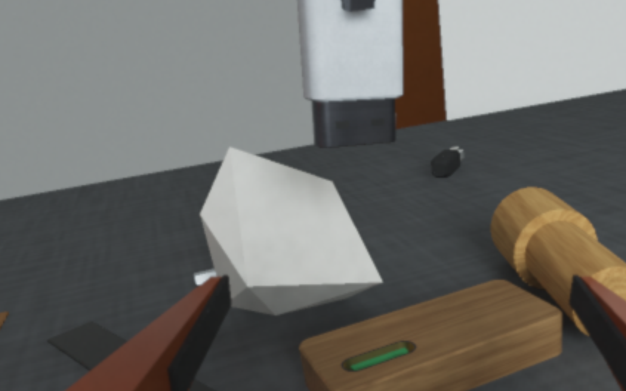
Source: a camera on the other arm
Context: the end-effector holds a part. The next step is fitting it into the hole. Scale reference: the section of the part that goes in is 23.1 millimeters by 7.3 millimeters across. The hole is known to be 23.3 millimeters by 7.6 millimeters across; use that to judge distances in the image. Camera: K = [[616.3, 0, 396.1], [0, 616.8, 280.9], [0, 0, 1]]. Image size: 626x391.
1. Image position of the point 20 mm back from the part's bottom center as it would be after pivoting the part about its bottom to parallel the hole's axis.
(345, 65)
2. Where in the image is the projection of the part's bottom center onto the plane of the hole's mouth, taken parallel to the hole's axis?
(382, 351)
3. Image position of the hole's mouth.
(379, 355)
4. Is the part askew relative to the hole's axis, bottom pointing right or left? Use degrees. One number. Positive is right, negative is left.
-5
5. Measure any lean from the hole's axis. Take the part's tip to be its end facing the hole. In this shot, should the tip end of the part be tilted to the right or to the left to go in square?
It should be tilted to the right.
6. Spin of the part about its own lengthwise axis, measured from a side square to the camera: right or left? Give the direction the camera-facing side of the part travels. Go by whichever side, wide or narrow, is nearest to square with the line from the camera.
Right
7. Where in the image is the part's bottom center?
(355, 143)
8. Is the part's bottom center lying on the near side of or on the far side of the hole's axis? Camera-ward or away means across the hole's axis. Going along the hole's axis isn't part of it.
Far side
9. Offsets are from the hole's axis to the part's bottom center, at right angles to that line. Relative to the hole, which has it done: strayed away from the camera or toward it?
away
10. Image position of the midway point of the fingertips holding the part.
(344, 7)
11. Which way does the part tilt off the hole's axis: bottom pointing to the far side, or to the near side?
Near side
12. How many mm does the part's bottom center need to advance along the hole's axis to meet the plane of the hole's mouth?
65 mm
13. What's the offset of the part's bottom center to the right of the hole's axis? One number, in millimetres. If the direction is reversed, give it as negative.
1
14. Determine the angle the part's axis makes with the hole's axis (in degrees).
6
